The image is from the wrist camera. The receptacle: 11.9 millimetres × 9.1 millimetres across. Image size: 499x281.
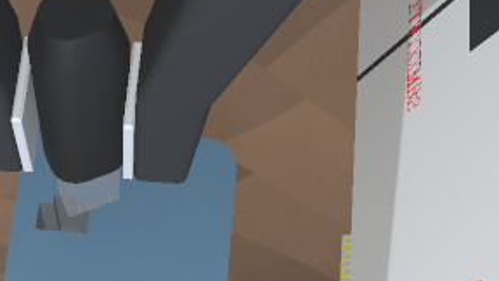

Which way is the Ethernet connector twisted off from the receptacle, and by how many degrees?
Counterclockwise, 28°
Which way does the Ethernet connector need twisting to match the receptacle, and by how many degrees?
Clockwise, 28°
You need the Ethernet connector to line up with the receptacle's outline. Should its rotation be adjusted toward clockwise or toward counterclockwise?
It should be adjusted toward clockwise.
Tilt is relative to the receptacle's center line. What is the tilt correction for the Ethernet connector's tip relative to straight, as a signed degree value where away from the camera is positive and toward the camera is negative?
+4°
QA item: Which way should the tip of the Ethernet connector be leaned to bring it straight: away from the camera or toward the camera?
The tip should be leaned 4° away from the camera.
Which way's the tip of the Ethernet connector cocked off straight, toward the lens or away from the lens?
Toward
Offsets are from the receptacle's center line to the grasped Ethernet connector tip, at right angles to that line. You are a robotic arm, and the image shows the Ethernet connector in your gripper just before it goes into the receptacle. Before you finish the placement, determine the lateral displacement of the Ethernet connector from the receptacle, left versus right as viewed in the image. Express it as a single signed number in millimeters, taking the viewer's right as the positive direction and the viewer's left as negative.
+6 mm
